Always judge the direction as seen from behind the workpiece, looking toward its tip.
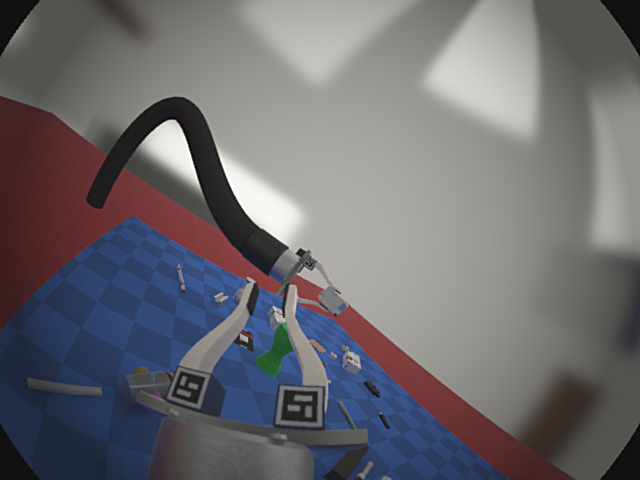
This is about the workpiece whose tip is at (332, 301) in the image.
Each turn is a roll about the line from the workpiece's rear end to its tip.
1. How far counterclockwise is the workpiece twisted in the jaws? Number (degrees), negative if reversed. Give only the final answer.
13
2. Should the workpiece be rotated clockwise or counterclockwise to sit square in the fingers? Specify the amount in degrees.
Clockwise, 13°
